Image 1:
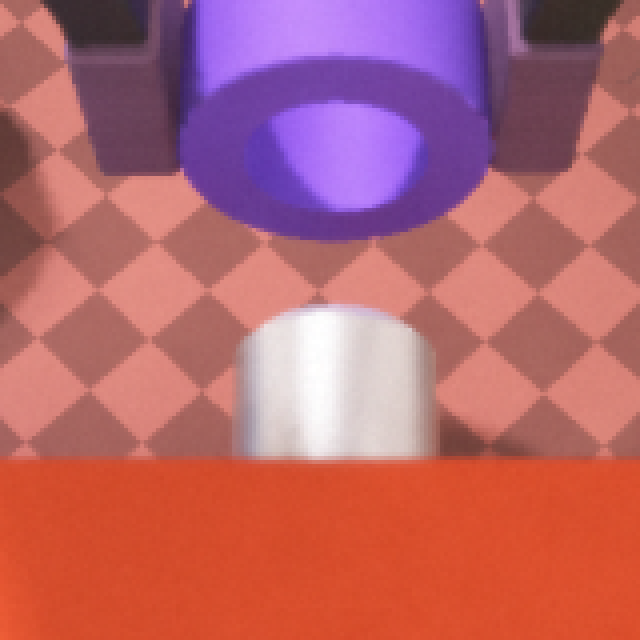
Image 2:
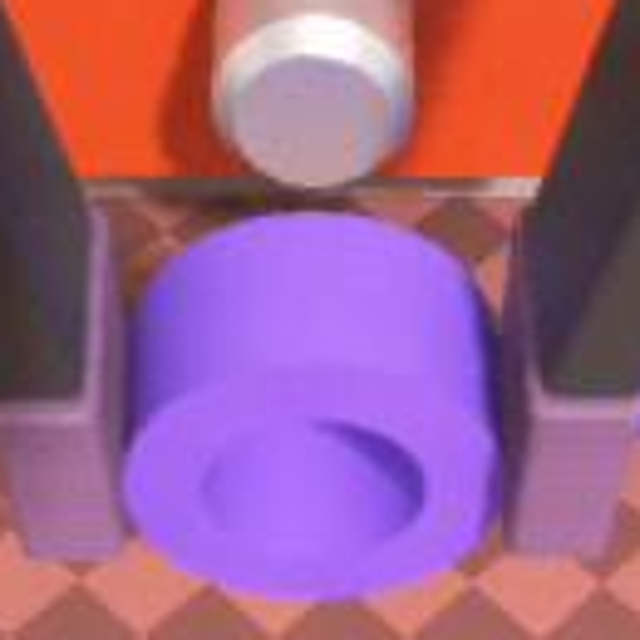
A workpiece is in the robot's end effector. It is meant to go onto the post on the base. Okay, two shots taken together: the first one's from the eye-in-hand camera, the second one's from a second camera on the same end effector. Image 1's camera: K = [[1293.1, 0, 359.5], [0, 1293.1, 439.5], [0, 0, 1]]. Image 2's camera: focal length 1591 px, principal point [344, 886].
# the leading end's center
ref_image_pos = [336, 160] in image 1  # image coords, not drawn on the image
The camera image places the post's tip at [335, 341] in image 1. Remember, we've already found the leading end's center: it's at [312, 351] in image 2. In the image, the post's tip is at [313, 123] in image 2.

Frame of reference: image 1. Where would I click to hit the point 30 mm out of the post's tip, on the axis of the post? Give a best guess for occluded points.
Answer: [336, 78]

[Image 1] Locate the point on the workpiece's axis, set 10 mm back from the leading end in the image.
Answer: [335, 81]

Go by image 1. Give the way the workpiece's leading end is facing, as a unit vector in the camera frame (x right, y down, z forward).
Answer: [0.02, 0.92, -0.38]

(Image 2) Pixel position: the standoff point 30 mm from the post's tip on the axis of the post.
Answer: [311, 383]

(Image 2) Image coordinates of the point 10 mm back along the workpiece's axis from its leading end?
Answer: [313, 443]

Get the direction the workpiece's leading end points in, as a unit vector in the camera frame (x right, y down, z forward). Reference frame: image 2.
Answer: [-0.02, -0.92, 0.38]

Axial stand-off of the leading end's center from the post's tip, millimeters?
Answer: 22.9 mm

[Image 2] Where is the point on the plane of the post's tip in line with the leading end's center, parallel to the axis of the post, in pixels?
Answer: [313, 159]

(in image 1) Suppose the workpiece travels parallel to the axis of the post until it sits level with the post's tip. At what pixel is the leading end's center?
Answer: [335, 360]

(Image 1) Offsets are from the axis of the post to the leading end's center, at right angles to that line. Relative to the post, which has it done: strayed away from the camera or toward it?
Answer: away

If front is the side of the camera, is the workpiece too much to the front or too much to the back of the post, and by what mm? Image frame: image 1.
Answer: Too much to the back, 4.1 mm.
